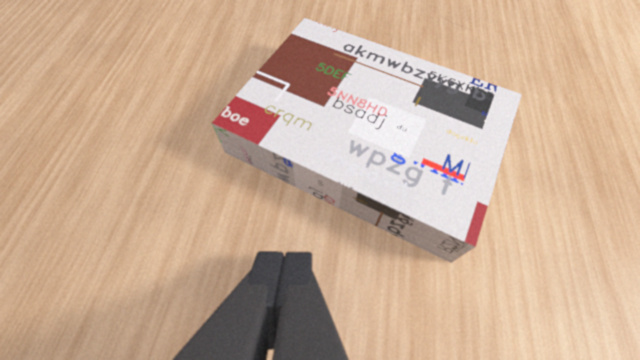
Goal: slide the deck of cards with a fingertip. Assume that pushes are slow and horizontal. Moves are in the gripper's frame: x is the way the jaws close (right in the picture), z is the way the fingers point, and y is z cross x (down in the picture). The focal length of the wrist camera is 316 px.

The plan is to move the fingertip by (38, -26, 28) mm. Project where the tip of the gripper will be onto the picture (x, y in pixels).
(392, 168)

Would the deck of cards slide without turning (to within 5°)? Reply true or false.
false

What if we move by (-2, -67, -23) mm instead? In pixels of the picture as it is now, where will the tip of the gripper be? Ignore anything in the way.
(254, 28)

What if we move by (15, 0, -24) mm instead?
(336, 329)

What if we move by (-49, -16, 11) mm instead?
(139, 208)

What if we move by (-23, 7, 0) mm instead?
(215, 287)

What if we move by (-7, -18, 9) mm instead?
(265, 206)

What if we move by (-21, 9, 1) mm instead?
(220, 292)

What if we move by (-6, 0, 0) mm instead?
(265, 270)
